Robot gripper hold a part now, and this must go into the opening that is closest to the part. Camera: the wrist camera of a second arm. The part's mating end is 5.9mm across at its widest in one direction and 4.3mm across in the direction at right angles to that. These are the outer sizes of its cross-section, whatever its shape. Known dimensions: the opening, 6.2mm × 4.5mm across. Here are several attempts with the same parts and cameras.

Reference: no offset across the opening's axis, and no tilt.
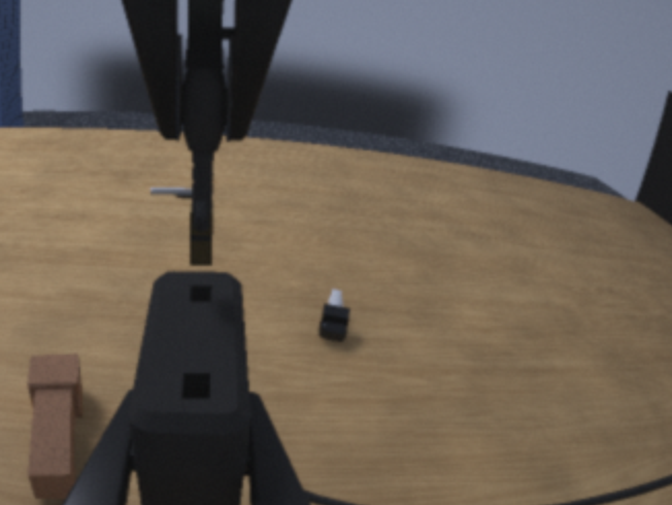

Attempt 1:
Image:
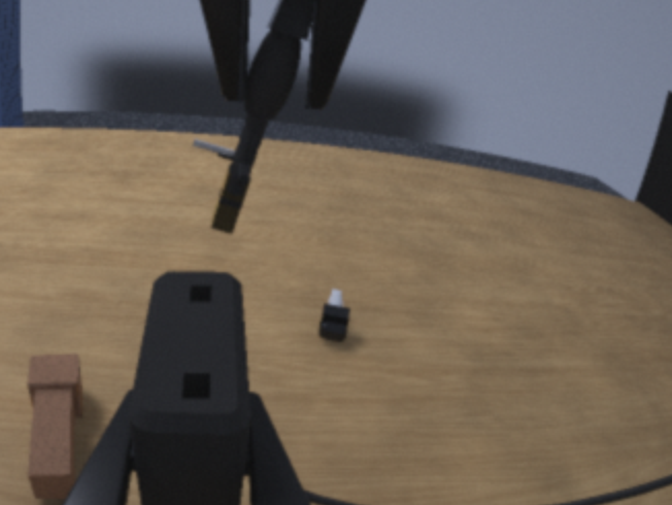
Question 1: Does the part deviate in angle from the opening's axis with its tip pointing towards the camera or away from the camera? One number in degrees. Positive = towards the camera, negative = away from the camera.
1
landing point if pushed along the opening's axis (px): [219, 293]
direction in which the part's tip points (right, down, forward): [-0.28, 0.82, 0.49]

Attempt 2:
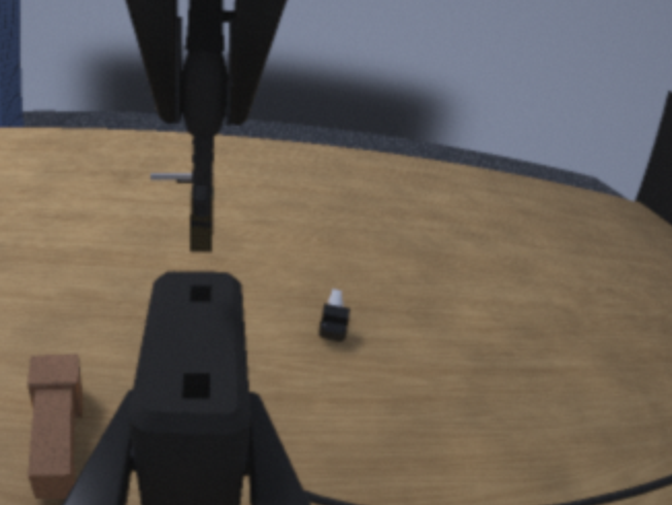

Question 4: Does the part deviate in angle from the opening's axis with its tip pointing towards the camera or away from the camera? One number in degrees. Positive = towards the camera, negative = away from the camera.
0
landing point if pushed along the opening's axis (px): [200, 293]
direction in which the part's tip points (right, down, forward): [-0.02, 0.85, 0.53]

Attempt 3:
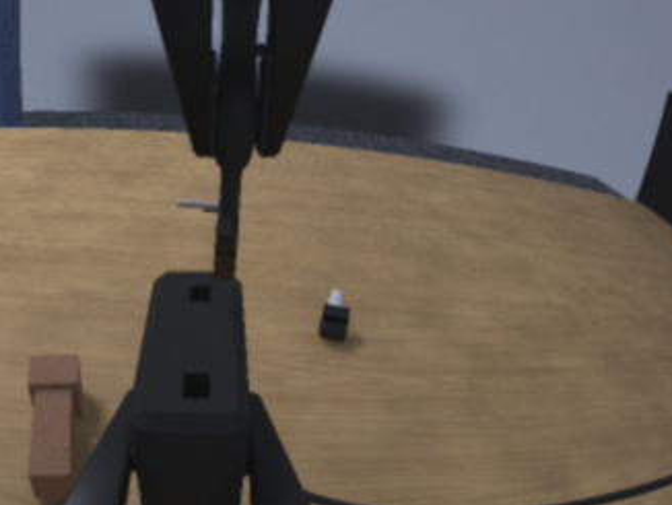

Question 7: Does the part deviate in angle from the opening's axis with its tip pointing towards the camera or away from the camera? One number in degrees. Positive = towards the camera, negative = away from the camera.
-2
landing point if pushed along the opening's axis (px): [223, 297]
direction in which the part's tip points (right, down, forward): [-0.04, 0.83, 0.56]

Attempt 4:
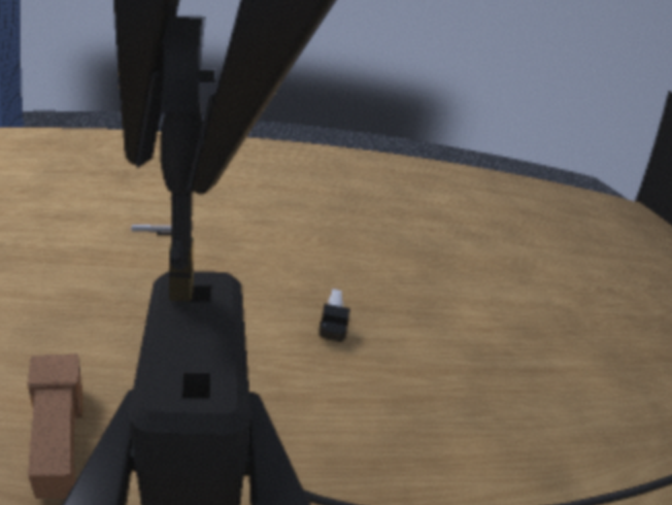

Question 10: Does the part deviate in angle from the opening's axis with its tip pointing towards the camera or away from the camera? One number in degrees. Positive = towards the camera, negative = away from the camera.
1
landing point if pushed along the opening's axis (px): [181, 297]
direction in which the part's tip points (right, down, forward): [-0.03, 0.85, 0.52]

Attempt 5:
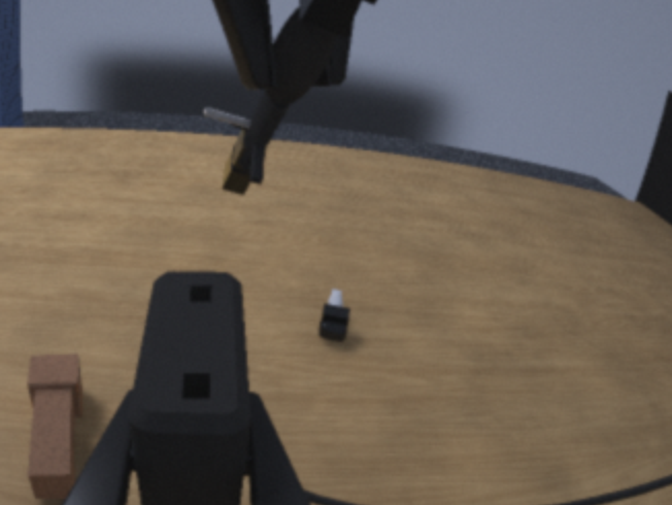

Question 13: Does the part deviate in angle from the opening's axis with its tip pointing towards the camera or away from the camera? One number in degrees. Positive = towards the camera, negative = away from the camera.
-29
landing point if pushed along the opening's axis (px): [228, 293]
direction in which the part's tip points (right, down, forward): [-0.28, 0.46, 0.84]

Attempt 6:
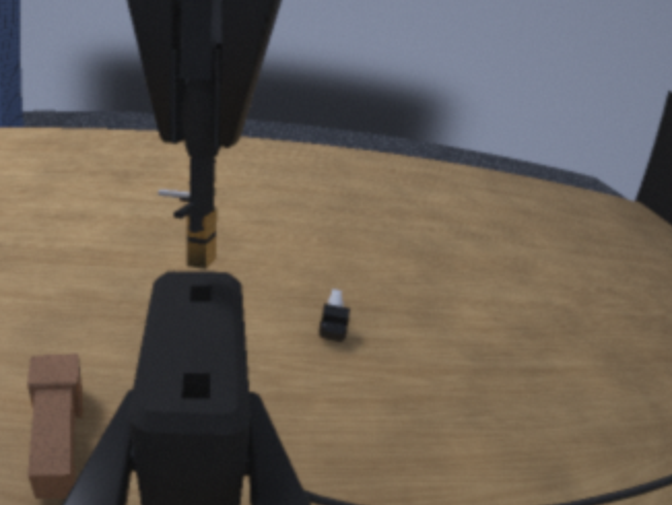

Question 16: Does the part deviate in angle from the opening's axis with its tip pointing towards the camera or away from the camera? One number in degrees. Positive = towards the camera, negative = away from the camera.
7
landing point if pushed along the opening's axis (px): [201, 282]
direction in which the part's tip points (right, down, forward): [-0.02, 0.91, 0.42]

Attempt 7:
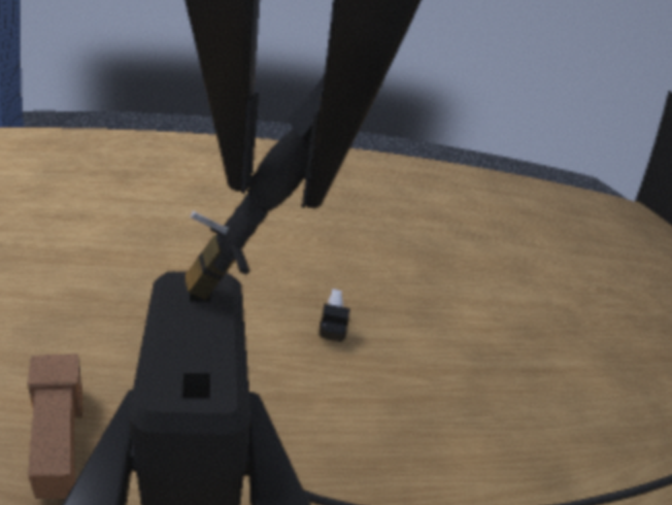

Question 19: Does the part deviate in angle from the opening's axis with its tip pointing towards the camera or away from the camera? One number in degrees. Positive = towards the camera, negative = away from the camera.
0
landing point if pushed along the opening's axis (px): [194, 293]
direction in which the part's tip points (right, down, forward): [-0.55, 0.72, 0.43]
